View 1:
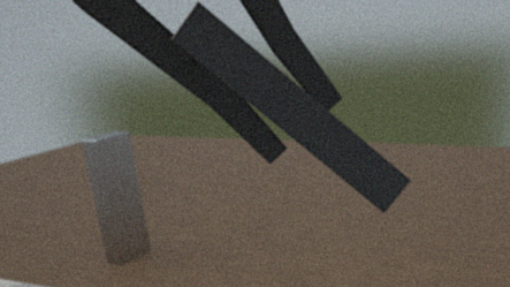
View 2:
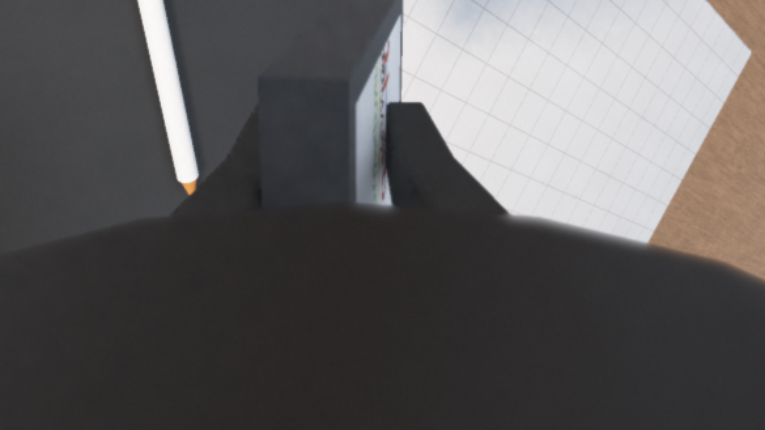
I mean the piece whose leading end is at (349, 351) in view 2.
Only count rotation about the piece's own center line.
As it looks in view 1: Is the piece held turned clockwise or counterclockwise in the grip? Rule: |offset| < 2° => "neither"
counterclockwise
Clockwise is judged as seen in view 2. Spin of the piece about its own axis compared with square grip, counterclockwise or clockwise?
clockwise
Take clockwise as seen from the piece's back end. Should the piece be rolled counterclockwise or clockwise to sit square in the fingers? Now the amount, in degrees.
counterclockwise, 10°
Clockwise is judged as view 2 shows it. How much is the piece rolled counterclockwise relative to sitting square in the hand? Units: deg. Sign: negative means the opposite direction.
-10
